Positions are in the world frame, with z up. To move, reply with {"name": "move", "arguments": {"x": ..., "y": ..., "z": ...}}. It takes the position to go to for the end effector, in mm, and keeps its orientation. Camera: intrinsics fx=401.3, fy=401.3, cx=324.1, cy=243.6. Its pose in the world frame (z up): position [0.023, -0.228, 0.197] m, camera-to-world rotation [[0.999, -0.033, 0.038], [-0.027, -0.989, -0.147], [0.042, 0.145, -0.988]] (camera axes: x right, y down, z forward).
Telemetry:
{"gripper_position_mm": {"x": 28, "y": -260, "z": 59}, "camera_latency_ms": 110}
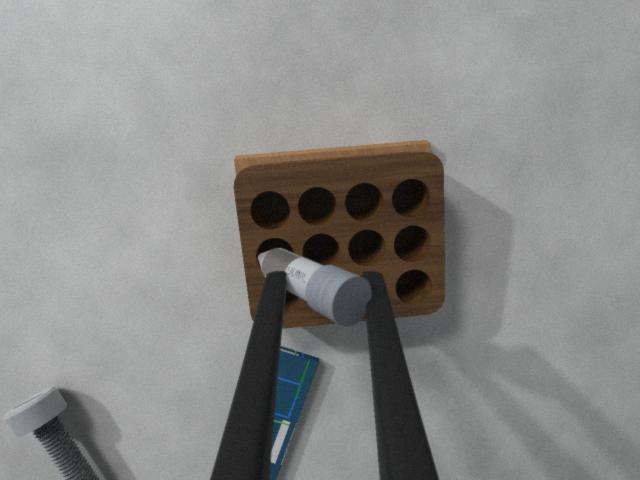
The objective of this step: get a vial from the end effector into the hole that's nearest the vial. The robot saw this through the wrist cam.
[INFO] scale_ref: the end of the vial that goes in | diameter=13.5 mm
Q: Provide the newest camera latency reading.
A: 110 ms
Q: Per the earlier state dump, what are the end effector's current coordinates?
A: {"x": 28, "y": -260, "z": 59}
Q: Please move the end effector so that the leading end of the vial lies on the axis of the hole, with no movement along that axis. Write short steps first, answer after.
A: Now at {"x": 28, "y": -260, "z": 59}
Move by {"x": 5, "y": 0, "z": 0}
x: 28 + 5 = 33
y: -260 + 0 = -260
z: 59 + 0 = 59
Final answer: {"name": "move", "arguments": {"x": 33, "y": -260, "z": 59}}
